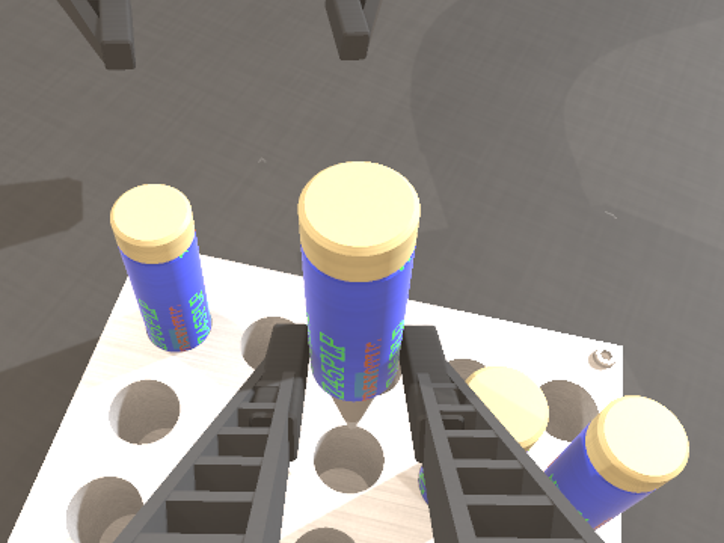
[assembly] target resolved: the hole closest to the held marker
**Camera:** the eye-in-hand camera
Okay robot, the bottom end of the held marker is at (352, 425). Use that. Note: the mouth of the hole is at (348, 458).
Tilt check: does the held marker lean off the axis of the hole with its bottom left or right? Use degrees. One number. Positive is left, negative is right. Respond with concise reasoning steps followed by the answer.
Bottom at (352, 425)
50 mm back along its center line: (355, 325)
If it were straight, that would be at (372, 327)
The difference has a component of 17.6 px left
At about 5.2 px/mm, that's 17.6 / 5.2 = 3.4 mm
Its rear end leans asin(3.4 / 50) = 4° that way, so its bottom points right
=> -4
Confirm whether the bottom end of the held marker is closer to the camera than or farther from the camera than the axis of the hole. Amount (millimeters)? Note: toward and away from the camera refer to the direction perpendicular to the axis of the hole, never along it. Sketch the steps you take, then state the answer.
Bottom at (352, 425), hole at (348, 458)
Gap along the axis ≈ 12.2 mm
Pushed straight in, it lands at (348, 443)
Its miss has a component of 14.9 px farther from the camera
Scale that way ≈ 3.58 px/mm
Offset = 14.9 / 3.58 = 4.2 mm
=> 4.2 mm farther
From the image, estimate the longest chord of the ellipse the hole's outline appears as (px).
71
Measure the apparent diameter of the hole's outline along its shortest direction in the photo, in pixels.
68
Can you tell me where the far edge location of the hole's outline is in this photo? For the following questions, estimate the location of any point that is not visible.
(356, 426)
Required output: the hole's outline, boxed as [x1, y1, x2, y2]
[313, 425, 384, 493]
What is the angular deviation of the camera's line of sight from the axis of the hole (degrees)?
20
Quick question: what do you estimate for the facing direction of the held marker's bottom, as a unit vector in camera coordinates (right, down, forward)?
[0.01, 0.52, 0.85]
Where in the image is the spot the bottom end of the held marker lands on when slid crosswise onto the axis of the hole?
(352, 441)
